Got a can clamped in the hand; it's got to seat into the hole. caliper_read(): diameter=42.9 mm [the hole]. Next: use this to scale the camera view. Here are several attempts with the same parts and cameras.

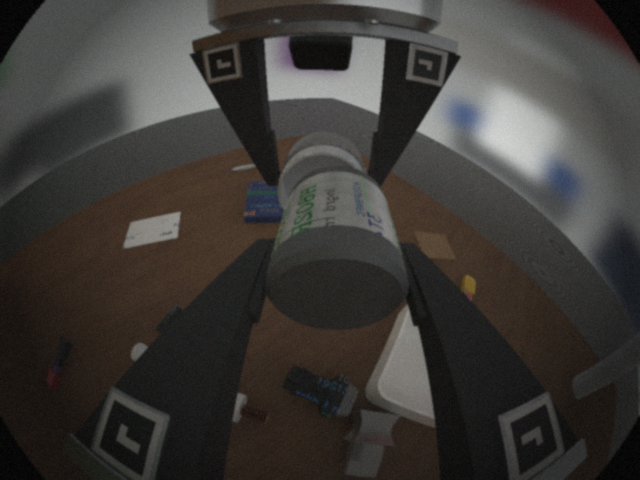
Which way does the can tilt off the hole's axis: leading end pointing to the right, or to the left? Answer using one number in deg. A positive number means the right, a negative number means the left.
0.8
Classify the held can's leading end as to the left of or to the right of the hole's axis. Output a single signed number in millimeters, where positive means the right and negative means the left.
6.6
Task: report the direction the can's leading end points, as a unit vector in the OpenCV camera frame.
[0.05, -0.68, 0.73]

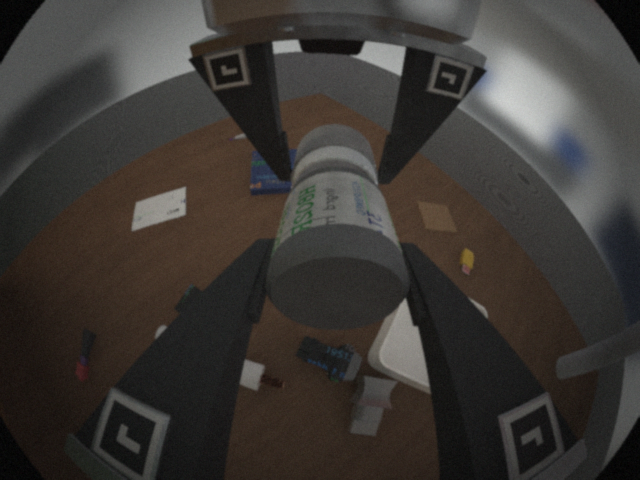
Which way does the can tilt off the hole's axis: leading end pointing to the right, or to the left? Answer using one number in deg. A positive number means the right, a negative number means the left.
-0.8
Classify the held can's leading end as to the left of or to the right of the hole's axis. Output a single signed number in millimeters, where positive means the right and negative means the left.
0.2
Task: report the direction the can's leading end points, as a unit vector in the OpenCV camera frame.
[0.04, -0.67, 0.74]

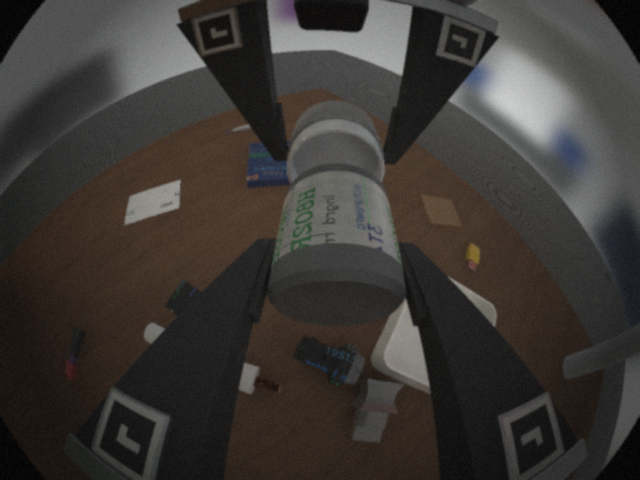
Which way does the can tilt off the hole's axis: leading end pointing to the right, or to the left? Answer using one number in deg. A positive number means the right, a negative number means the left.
0.0
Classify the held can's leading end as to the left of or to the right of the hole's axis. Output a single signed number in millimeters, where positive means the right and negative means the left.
0.0
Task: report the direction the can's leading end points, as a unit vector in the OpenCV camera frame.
[0.04, -0.79, 0.61]

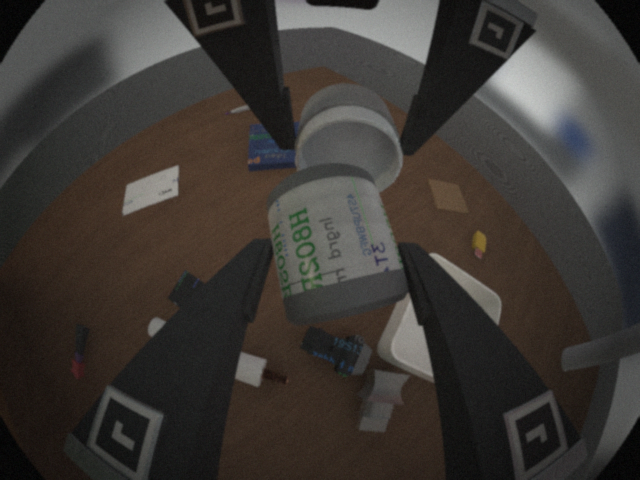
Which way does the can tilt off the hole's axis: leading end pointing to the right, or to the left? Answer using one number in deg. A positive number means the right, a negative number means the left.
-13.9
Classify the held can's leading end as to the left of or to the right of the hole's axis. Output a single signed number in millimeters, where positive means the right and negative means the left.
-11.8
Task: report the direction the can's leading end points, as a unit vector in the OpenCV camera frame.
[-0.22, -0.93, 0.29]

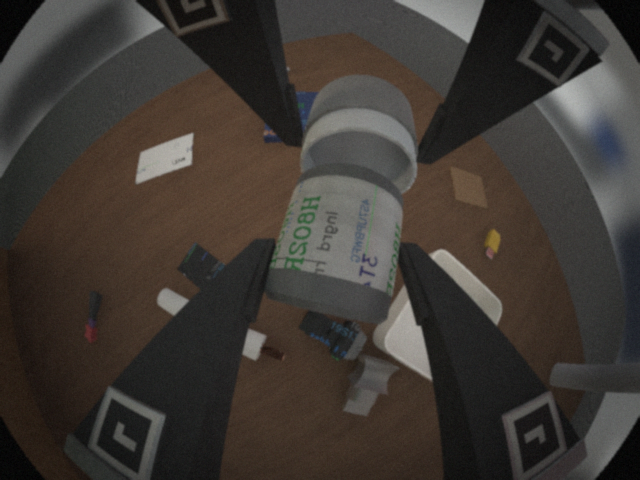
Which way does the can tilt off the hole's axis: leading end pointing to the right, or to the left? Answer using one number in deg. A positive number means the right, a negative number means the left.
4.4
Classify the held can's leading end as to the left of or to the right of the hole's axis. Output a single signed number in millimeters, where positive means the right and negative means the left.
-2.1
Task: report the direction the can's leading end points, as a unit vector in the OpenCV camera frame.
[0.23, -0.92, 0.31]

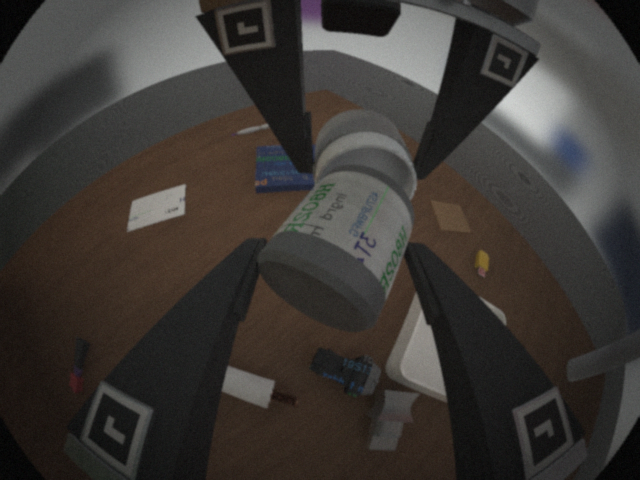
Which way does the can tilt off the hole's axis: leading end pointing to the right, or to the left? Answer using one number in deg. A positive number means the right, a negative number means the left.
25.7
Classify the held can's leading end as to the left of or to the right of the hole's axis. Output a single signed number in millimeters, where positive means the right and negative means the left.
-1.5
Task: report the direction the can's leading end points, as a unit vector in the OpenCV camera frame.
[0.48, -0.71, 0.52]

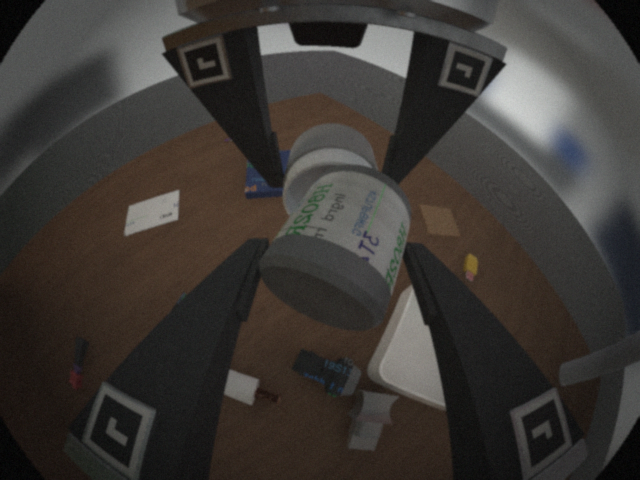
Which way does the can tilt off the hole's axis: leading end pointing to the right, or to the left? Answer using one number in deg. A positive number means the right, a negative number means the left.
21.8
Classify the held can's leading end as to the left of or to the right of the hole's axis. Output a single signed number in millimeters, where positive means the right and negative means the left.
12.9
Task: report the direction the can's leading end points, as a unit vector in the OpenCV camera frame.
[0.41, -0.73, 0.54]

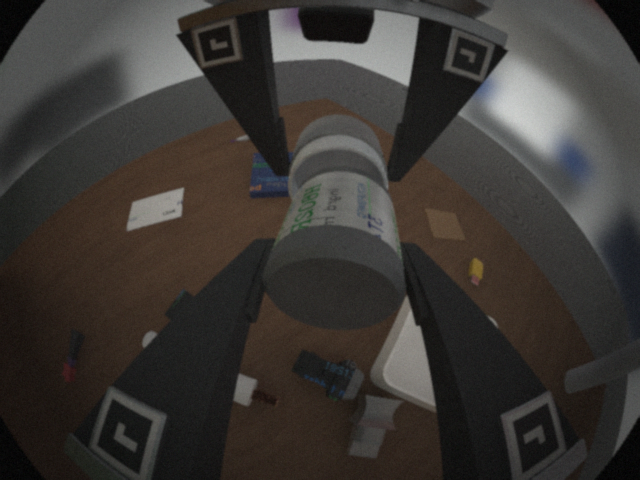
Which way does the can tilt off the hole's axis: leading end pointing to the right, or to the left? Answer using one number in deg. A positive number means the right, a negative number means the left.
4.0
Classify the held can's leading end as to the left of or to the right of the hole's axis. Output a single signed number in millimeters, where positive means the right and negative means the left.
2.3
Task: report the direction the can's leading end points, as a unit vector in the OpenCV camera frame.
[0.14, -0.68, 0.72]
